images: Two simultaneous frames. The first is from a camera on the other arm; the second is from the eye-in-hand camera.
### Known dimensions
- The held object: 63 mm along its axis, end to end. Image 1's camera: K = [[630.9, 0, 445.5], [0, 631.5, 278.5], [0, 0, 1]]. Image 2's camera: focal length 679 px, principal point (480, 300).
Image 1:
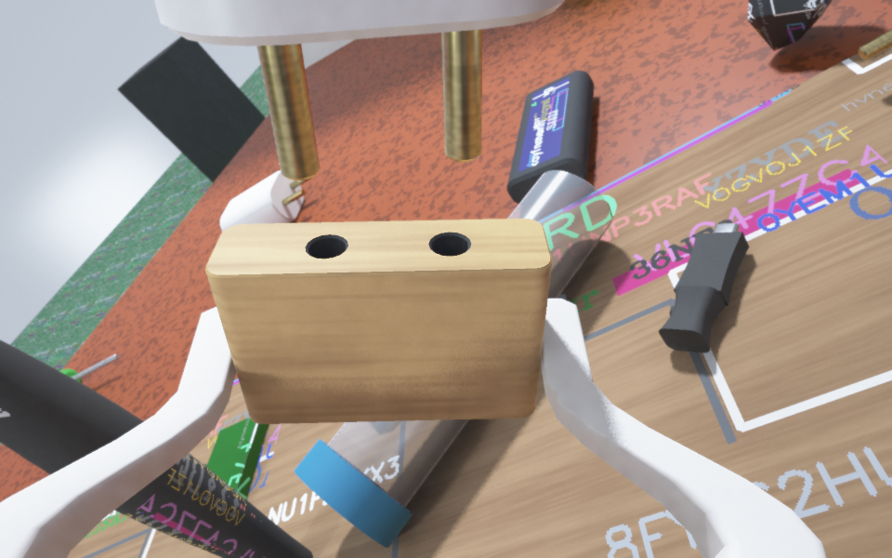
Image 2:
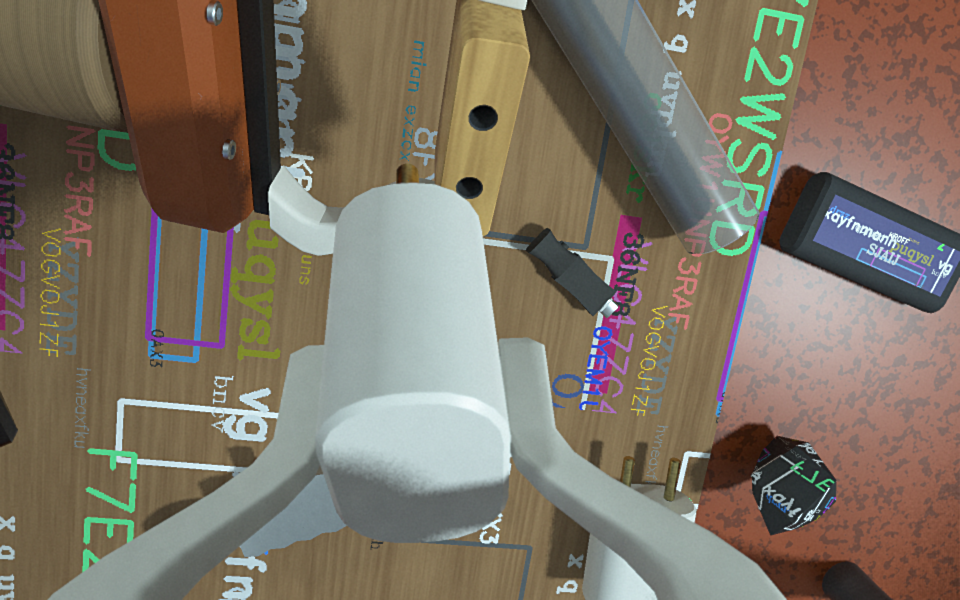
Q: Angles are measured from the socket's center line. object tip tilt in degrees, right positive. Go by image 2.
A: -3
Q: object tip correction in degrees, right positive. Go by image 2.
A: 3
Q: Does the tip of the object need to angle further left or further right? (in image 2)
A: Further right
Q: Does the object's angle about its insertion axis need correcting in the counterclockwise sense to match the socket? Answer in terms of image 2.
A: No.
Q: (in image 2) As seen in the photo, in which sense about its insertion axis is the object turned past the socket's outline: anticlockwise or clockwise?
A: anticlockwise
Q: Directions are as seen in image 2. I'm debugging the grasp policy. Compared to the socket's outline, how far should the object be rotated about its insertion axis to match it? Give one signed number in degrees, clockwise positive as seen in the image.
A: 11°
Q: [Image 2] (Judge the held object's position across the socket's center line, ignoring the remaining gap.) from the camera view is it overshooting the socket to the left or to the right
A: to the left
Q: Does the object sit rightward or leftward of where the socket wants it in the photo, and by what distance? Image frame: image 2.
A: Leftward, 14 mm
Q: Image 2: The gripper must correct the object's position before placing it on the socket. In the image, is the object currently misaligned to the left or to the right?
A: To the left
